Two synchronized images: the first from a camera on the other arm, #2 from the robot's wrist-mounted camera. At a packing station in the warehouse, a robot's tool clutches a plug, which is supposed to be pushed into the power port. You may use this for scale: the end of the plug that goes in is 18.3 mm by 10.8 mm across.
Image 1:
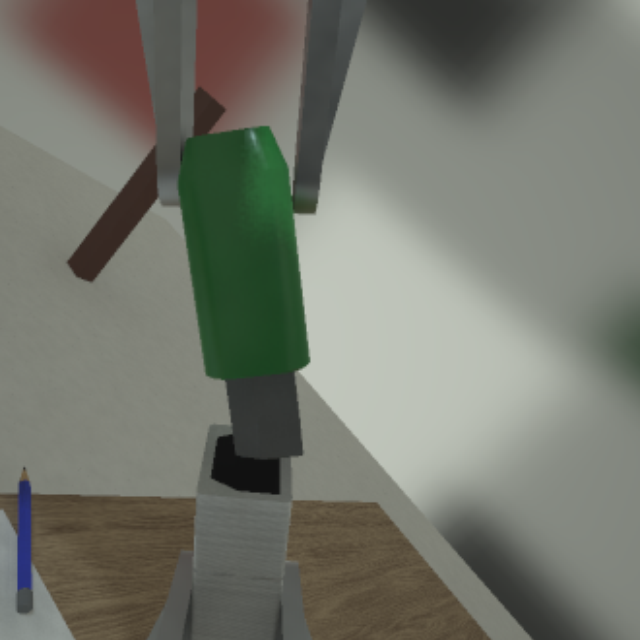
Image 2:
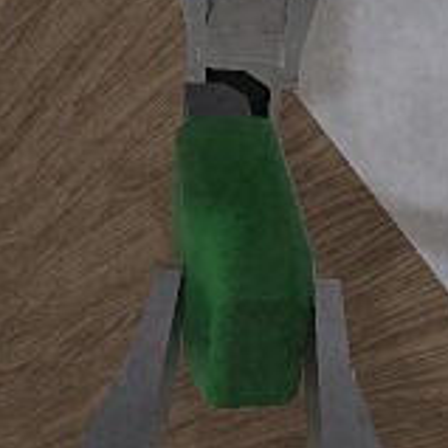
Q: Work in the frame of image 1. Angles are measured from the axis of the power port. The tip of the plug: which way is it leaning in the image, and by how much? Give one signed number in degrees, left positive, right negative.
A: -11.9°
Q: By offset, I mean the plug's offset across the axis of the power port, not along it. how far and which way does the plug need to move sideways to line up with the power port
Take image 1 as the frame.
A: 4 mm left
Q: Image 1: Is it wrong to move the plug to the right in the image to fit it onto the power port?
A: Yes
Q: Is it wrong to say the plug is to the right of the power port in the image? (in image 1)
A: No
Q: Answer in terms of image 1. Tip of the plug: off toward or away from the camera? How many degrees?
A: Toward, 9.0°
